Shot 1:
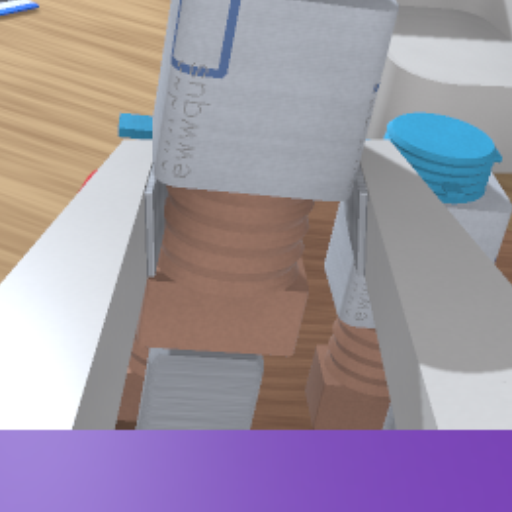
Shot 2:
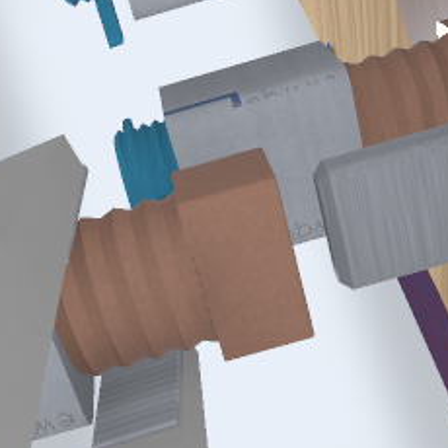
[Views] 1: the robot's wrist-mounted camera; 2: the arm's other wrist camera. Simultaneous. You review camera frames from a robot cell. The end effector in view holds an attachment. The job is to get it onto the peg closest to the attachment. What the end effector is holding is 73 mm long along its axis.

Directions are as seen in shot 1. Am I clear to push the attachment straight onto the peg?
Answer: Yes. It's lined up and straight, so guide it straight on.
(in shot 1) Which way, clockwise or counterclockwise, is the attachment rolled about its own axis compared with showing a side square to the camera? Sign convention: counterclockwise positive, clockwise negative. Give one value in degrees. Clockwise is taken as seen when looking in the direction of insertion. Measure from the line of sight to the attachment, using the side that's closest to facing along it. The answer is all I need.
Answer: +11.5
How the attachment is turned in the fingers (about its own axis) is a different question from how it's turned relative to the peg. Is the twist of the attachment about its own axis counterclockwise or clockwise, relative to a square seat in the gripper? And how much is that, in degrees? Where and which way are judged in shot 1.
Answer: Counterclockwise, 6.3 degrees
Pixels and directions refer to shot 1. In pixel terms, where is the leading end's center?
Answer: (213, 326)
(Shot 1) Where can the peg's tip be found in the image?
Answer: (208, 350)
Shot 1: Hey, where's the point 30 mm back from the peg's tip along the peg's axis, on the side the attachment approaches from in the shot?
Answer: (238, 200)
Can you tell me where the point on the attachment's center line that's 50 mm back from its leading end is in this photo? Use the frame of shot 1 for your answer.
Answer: (268, 54)
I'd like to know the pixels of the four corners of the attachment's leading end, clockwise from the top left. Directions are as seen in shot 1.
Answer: (137, 296), (283, 307), (294, 358), (136, 348)
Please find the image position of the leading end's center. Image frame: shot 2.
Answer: (288, 242)
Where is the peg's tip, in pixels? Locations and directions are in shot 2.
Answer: (326, 229)
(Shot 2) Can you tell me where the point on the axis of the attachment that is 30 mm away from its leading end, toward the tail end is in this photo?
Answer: (83, 299)
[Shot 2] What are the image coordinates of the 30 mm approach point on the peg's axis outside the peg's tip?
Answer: (121, 287)
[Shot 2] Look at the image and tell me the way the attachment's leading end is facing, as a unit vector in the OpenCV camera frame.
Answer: [0.96, -0.27, -0.04]
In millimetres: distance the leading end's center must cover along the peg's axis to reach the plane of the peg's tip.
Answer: 6 mm
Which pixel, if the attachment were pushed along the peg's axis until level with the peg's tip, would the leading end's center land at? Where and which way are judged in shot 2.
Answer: (327, 231)
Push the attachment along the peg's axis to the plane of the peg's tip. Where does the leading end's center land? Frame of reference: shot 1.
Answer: (208, 352)
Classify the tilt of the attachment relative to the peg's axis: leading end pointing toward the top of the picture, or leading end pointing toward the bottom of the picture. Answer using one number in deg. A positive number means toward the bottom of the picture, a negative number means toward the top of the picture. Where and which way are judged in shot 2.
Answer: 0.0
